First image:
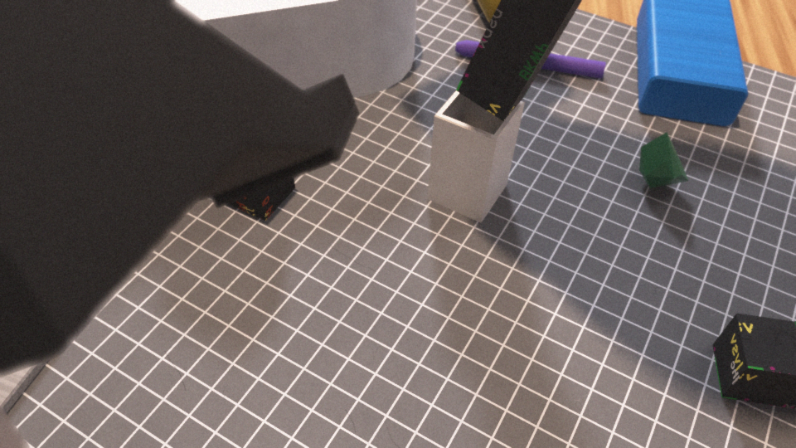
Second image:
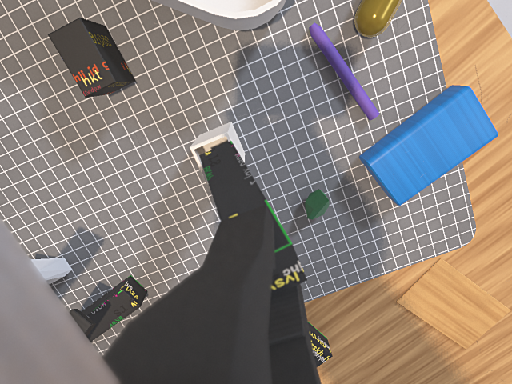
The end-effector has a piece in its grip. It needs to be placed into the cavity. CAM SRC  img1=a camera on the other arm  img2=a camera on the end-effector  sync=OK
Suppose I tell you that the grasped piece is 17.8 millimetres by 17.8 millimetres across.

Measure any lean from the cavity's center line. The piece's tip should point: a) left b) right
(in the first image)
b
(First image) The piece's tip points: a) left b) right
a
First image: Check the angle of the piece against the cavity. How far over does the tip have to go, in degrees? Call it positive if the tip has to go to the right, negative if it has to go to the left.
+17.0°
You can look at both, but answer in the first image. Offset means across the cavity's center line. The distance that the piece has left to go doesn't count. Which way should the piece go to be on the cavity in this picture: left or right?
left
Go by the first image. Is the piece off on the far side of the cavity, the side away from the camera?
Yes
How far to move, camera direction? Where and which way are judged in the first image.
1.7 mm toward the camera.
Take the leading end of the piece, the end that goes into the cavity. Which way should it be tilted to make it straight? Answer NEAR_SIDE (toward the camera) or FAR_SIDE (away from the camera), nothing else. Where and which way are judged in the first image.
FAR_SIDE
